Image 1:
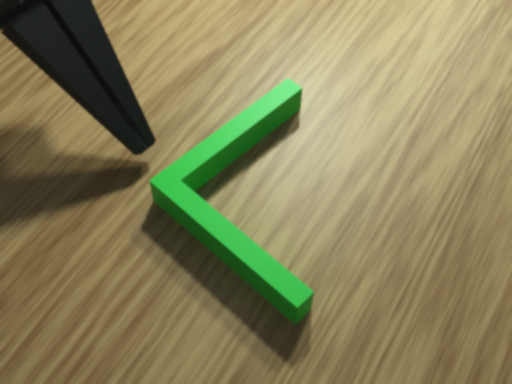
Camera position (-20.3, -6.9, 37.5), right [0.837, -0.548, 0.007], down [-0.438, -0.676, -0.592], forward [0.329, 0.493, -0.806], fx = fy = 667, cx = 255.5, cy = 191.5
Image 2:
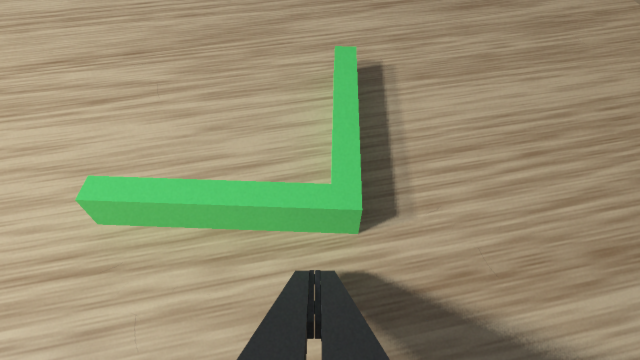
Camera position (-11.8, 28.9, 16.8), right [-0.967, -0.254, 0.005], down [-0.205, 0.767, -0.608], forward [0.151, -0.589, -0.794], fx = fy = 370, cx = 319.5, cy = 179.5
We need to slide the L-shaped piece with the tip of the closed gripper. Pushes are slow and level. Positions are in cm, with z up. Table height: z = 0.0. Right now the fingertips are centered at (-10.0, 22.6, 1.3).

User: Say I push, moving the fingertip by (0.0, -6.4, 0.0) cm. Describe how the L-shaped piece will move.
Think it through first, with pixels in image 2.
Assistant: The push goes from (314, 276) to (345, 168).
In image 2, it goes mostly up.
The center of mass is at (286, 160).
The push's line passes right of the center of mass.
Pushing up, right of the center of mass, turns it counterclockwise.
Answer: It slides, and turns counterclockwise by about 15° (seen from above).

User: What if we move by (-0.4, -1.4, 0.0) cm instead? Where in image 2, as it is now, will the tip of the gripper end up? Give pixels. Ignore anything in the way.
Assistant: (331, 250)

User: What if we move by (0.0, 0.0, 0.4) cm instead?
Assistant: (314, 272)

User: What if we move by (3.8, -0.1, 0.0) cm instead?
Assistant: (235, 254)

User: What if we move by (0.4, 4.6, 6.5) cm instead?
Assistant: (244, 341)
